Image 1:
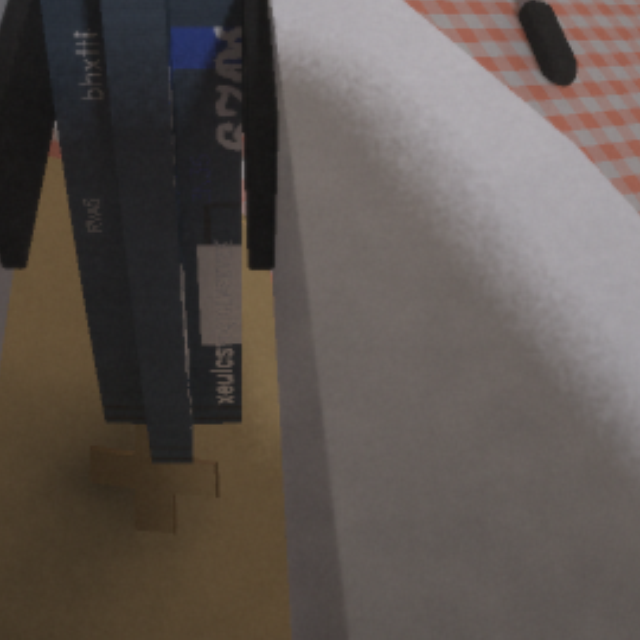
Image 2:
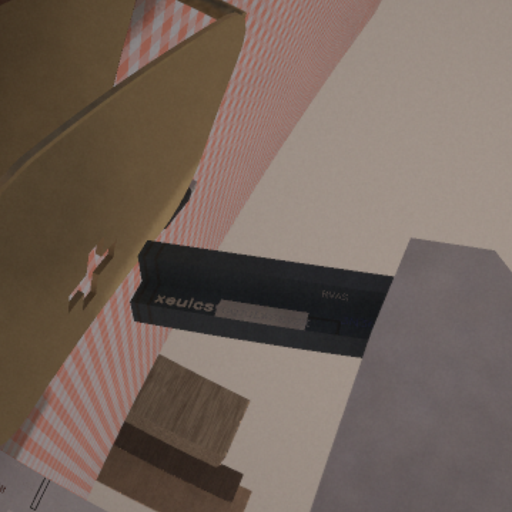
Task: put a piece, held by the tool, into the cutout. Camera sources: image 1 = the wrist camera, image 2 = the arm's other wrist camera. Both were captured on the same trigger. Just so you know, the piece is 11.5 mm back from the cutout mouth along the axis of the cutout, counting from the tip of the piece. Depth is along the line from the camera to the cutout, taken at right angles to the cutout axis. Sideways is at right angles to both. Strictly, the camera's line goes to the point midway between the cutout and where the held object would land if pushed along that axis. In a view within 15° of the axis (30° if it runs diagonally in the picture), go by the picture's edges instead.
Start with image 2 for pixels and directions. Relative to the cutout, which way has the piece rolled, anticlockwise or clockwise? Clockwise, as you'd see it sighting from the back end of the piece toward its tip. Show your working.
Across its tip, its midline runs from (142,247) to (153,314)
Matched to the cutout, that would run from (141,249) to (154,313)
So it's rolled about 3° clockwise
Final answer: Clockwise
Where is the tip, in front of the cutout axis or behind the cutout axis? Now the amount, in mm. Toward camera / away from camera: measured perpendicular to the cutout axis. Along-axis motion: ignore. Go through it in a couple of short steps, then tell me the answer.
Image 2: tip at (148,282), cutout at (92,275)
Image 1: tip at (174,408), cutout at (155,472)
Let g be the gap along the axis, d the offset away from image 2's camera, and s the offset downward in image 2
s ≈ -4.6 mm
In image 2 it looks 11.8 mm out along the axis: 0.96 g + 0.28 d = 11.8
In image 1 it looks 9.3 mm out along the axis: 0.47 g + 0.83 d - 0.31 s = 9.3
Solving: g = 11.4 mm, d = 3.0 mm
Final answer: Behind, 3.0 mm
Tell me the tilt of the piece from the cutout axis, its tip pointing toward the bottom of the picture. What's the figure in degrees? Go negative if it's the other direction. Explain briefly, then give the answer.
Tip at (148,282)
30 mm back along its center line: (277,303)
If it were straight, that would be at (266,344)
The difference has a component of 40.9 px toward the top of the picture
At about 4.57 px/mm, that's 40.9 / 4.57 = 8.9 mm
Its back end leans asin(8.9 / 30) = 17° that way, so its tip points toward the bottom of the picture
Final answer: 17
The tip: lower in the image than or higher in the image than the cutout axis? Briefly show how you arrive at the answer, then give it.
Tip at (148,282), cutout at (92,275)
Gap along the axis ≈ 11.5 mm
Pushed straight in, it lands at (105,258)
Its miss has a component of 20.7 px toward the top of the picture
Scale that way ≈ 4.52 px/mm
Offset = 20.7 / 4.52 = 4.6 mm
Final answer: Higher
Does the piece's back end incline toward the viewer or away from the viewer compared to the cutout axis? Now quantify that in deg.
Toward, 11 degrees
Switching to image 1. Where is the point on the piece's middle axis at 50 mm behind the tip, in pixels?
(152,147)
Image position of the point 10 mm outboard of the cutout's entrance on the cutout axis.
(174,446)
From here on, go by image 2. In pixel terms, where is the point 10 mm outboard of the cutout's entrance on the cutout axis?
(130,296)
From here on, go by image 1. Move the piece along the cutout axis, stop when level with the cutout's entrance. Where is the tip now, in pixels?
(152,440)
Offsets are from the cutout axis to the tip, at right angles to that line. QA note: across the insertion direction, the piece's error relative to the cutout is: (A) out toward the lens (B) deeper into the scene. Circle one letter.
B
